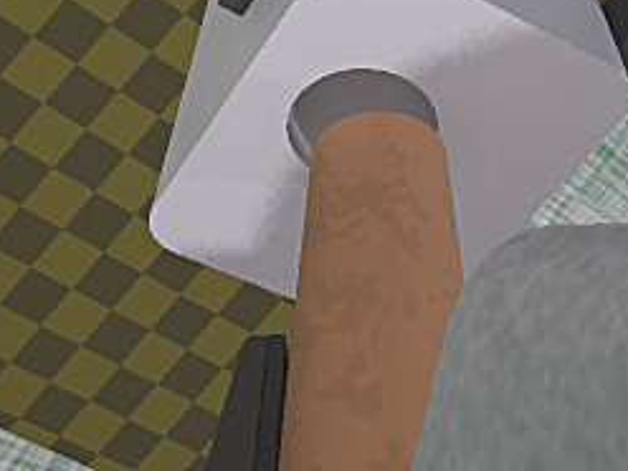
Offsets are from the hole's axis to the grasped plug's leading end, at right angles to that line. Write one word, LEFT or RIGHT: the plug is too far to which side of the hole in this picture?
RIGHT
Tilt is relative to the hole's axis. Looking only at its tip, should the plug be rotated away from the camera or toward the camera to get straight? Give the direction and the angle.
Away from the camera, 6°
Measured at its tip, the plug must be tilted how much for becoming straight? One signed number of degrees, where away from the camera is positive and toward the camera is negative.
+6°
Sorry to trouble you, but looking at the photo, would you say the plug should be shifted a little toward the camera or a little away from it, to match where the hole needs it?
toward
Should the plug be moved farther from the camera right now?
No
